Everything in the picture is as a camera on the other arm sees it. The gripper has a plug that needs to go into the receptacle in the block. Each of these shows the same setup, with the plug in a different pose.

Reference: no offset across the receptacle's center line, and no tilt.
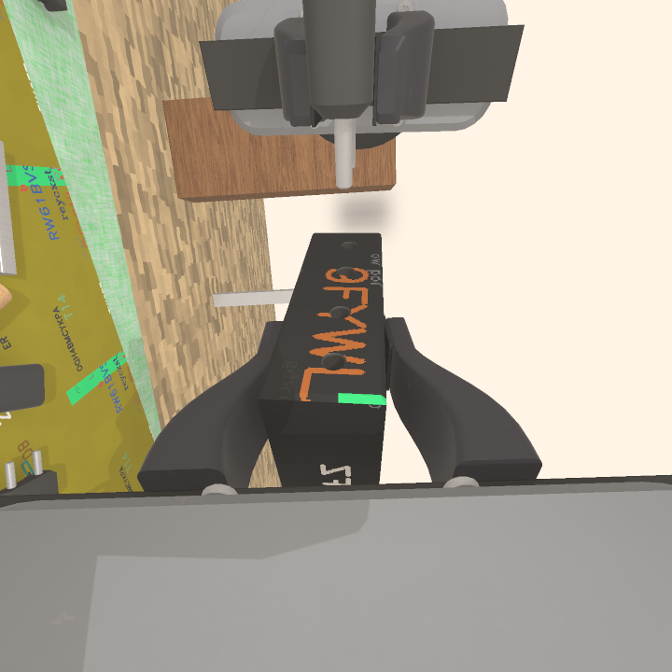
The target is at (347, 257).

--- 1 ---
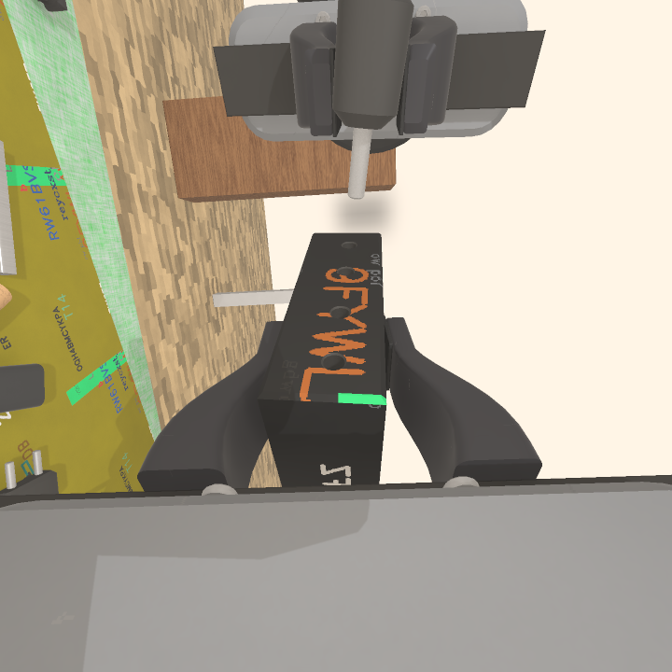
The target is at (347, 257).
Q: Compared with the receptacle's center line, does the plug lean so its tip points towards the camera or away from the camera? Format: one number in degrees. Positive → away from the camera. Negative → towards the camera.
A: -1
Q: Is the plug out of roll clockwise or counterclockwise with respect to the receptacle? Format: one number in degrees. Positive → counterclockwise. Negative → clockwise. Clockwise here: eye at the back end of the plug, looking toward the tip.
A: 0
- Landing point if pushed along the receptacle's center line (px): (356, 262)
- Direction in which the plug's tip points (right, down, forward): [-0.07, 0.77, 0.63]

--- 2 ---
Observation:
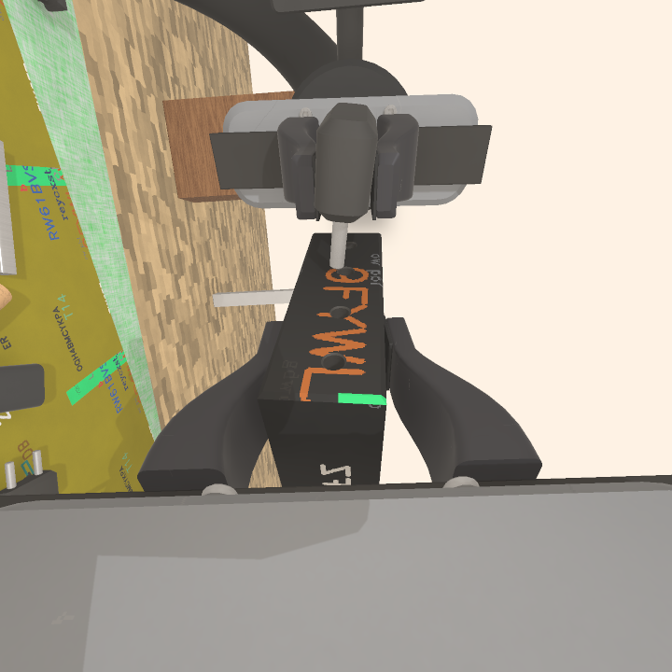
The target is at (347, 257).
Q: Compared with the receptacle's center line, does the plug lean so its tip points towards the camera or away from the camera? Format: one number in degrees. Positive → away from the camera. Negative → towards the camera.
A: 0
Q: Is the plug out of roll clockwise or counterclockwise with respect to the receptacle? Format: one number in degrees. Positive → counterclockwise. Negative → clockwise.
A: 1
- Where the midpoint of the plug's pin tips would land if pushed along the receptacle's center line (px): (338, 260)
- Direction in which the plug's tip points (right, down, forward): [-0.07, 0.76, 0.64]

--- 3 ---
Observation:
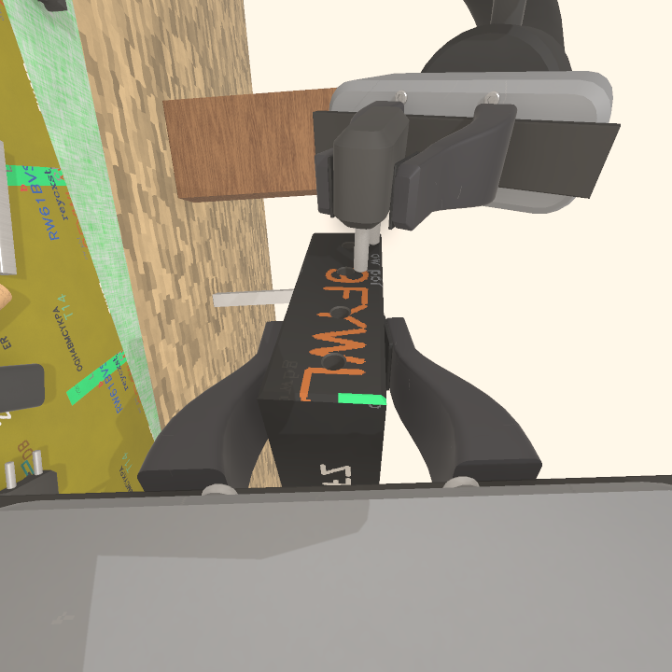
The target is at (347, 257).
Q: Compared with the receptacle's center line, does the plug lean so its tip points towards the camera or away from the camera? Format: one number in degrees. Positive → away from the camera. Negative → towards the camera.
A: 2
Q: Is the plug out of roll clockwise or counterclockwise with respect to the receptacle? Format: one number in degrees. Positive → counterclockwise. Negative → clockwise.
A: -12
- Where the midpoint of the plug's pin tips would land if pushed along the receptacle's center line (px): (366, 258)
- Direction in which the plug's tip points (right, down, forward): [0.00, 0.74, 0.67]

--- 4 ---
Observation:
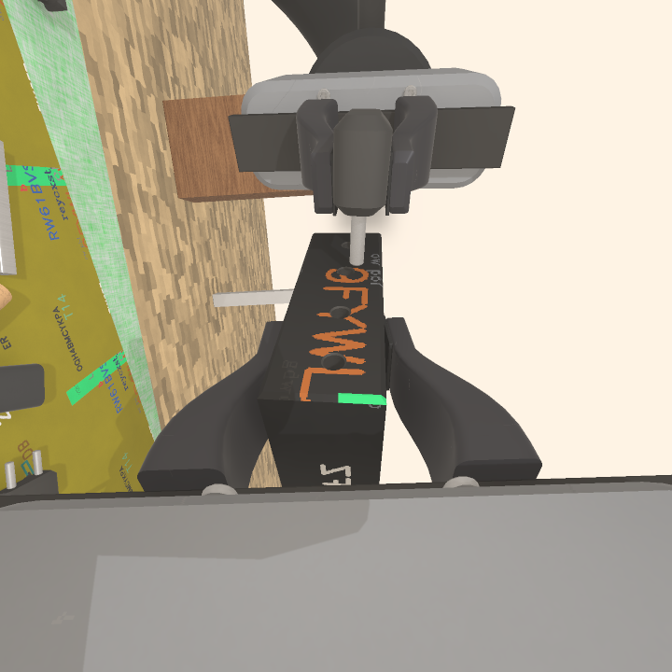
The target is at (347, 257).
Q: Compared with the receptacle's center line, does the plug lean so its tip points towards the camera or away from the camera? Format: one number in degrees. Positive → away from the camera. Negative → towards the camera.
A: -4
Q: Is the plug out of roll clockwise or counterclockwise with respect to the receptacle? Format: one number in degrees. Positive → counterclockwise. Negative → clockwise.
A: 0
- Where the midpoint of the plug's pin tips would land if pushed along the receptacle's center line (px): (357, 256)
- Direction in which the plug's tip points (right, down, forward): [-0.01, 0.81, 0.59]

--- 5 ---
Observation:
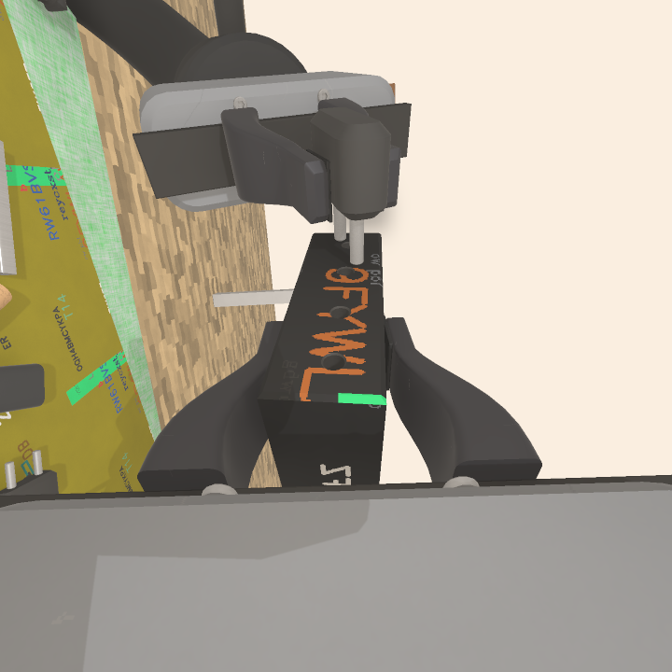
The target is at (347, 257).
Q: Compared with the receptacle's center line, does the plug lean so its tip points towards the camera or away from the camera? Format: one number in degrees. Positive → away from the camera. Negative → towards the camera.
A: 0
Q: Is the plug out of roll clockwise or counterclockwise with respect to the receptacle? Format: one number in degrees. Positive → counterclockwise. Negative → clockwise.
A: 21
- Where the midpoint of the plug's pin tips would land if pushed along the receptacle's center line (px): (348, 253)
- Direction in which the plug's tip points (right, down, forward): [0.04, 0.77, 0.64]

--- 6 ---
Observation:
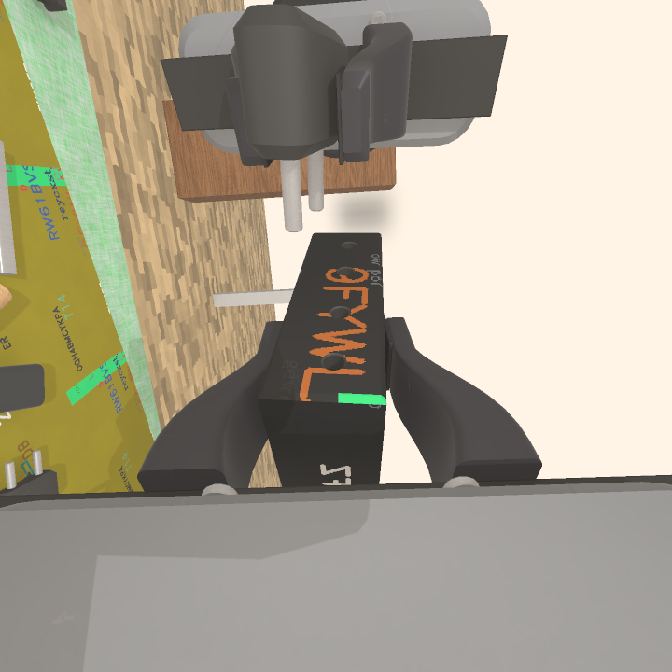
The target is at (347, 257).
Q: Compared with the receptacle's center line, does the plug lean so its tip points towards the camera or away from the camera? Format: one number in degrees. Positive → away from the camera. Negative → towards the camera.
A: -4
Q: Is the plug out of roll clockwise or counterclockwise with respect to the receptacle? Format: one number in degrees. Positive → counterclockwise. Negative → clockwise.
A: -9
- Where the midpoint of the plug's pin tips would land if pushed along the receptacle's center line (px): (312, 282)
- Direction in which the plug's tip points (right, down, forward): [-0.01, 0.82, 0.58]

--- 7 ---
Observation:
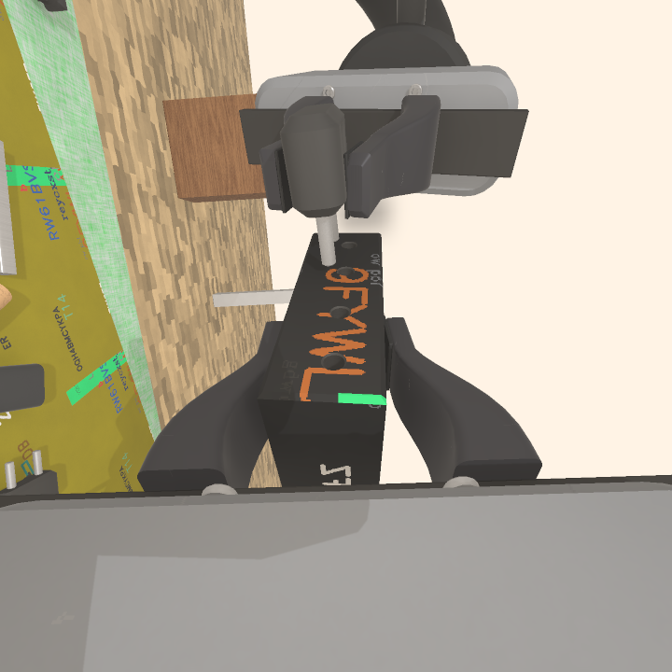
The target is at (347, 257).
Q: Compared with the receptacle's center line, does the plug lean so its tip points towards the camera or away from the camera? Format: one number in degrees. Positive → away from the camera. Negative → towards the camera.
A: -3
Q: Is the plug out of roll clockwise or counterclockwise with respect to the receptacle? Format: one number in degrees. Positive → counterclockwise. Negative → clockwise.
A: 2
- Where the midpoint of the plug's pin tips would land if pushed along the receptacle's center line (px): (331, 259)
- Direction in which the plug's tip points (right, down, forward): [0.11, 0.79, 0.60]
